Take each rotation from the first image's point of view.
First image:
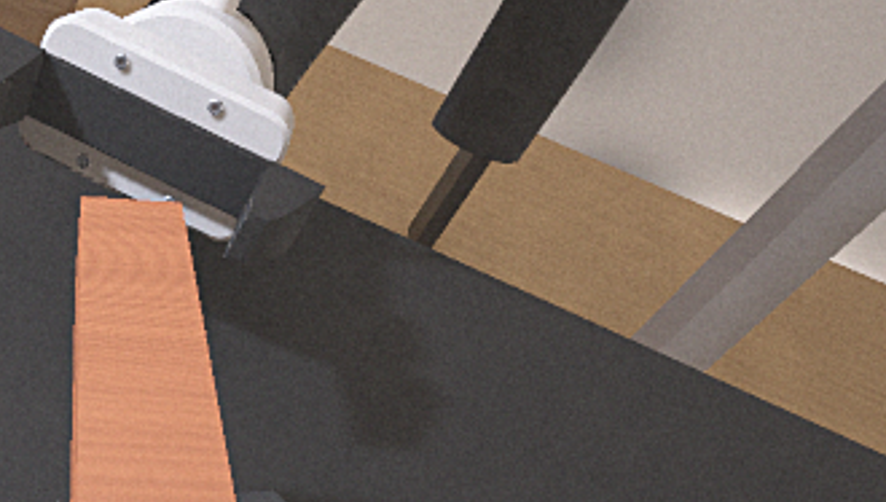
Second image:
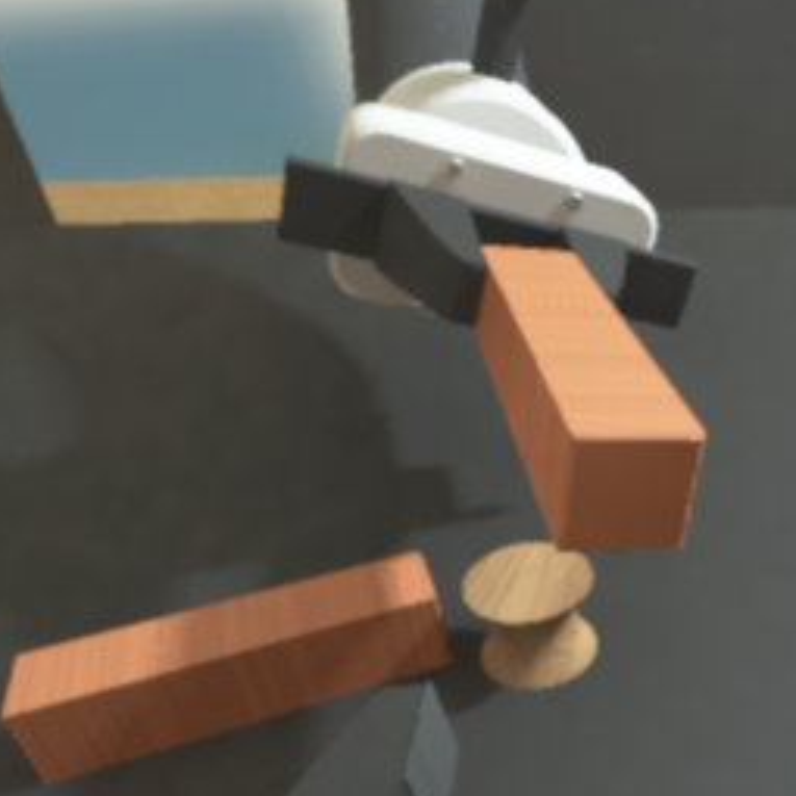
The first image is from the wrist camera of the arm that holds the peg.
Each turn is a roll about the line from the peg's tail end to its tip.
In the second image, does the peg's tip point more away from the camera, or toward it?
Toward
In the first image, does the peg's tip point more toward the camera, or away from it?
Away
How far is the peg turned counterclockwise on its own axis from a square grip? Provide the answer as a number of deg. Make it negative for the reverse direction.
-9
